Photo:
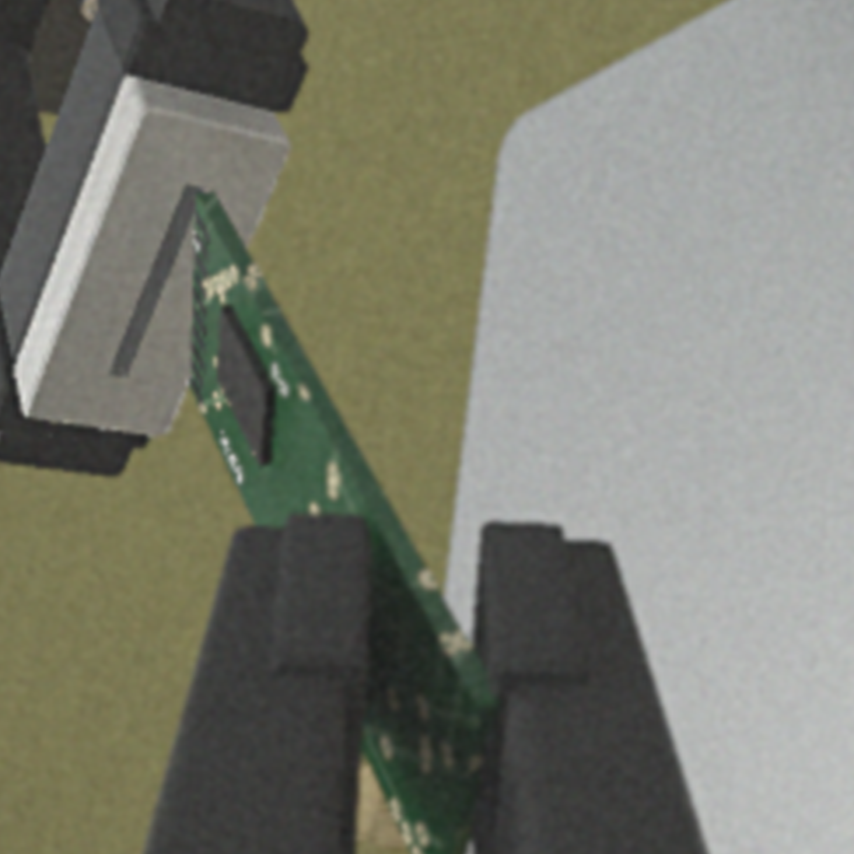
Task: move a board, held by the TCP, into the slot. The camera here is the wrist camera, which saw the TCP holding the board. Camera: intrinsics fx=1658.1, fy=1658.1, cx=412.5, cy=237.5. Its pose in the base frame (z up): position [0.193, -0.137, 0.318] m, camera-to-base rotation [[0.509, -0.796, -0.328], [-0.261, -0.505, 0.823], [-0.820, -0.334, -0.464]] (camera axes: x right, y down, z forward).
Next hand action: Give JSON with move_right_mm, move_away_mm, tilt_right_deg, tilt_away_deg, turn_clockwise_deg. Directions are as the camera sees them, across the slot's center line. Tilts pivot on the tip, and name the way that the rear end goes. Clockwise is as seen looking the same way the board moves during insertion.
{"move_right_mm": -3.6, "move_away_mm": 4.9, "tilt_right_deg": -4, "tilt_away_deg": -6, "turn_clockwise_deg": 20}
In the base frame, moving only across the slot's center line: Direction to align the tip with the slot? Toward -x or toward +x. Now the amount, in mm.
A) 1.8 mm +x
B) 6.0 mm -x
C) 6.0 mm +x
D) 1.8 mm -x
B
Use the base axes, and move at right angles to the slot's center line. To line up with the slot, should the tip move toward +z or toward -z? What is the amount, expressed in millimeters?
0.9 mm -z
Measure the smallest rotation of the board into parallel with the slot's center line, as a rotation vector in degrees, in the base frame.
[-7, 0, 1]
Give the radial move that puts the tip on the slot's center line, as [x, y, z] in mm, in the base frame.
[-6.0, 0.1, -0.9]
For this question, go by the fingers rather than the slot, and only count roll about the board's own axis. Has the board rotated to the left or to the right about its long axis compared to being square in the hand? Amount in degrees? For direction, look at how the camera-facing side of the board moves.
3° right
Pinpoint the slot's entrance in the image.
[155, 283]
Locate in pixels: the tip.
[200, 292]
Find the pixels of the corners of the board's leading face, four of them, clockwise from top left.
[195, 192], [213, 189], [205, 383], [188, 386]
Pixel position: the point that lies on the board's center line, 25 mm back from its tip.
[302, 489]
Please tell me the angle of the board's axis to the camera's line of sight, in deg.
42
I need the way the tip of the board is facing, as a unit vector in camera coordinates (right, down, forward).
[-0.40, -0.57, 0.71]
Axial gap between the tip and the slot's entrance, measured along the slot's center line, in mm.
10.4 mm
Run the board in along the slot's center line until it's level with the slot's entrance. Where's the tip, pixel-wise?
[176, 229]
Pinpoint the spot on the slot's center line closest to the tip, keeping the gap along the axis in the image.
[177, 348]
